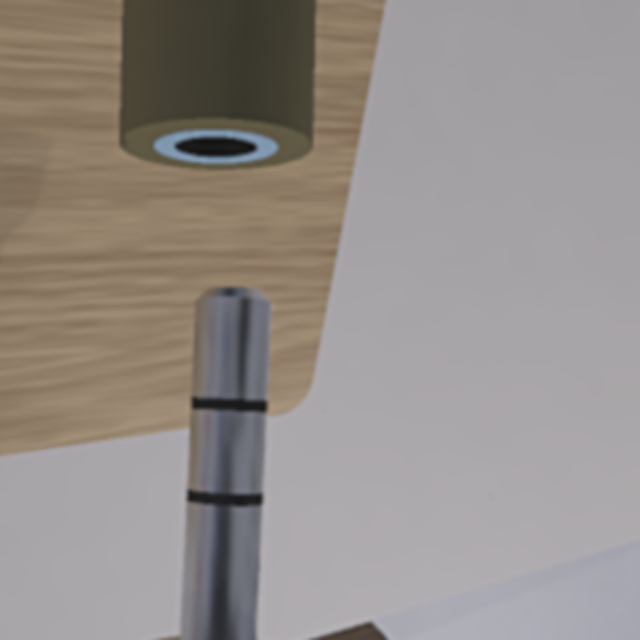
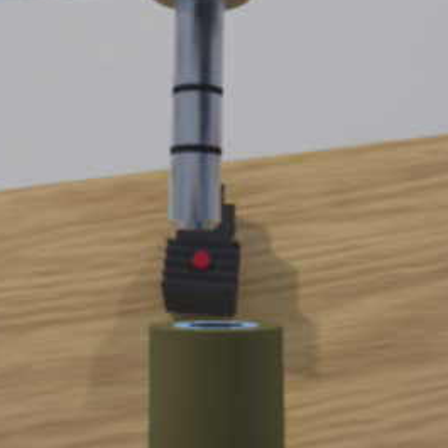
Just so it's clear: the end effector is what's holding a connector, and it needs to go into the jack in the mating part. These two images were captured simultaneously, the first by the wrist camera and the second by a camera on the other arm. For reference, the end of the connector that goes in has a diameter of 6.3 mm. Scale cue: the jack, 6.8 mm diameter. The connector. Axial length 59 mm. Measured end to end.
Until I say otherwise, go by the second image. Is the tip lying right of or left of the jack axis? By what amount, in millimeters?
Left, 3 mm
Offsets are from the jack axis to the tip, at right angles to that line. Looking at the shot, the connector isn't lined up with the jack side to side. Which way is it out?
Left
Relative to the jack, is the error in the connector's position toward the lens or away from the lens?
Away from the lens
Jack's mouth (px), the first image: (215, 147)
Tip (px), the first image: (234, 289)
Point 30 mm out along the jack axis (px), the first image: (207, 519)
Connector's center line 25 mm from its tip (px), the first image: (220, 593)
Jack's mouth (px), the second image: (215, 325)
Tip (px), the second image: (193, 229)
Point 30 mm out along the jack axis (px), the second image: (214, 78)
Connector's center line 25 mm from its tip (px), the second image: (199, 32)
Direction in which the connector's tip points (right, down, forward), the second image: [-0.03, 0.99, -0.16]
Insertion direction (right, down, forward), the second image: [0.00, 0.99, -0.15]
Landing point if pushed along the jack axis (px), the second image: (193, 324)
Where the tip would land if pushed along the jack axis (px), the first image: (237, 153)
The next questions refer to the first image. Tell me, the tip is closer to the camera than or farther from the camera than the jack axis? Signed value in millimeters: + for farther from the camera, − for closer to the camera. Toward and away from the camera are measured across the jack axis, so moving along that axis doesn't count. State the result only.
2
